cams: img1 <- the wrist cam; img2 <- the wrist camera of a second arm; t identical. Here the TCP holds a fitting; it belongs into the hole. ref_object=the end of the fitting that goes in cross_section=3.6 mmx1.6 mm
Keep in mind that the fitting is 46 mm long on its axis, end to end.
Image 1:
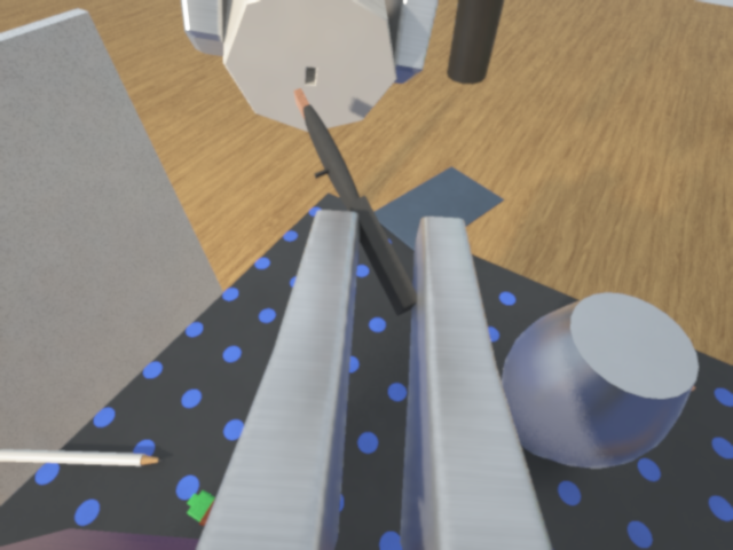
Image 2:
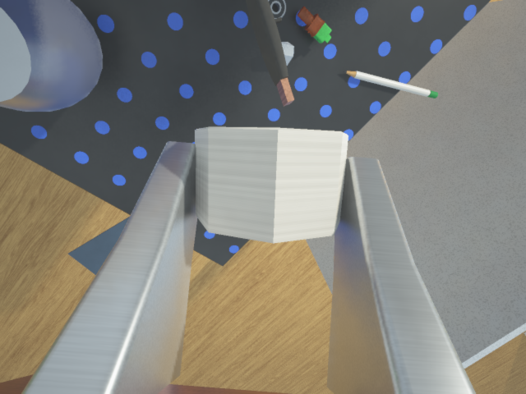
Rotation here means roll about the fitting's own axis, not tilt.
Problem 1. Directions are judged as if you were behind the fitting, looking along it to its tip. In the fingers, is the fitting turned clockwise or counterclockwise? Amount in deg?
Clockwise, 3.1°

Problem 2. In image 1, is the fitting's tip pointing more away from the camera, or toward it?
Away
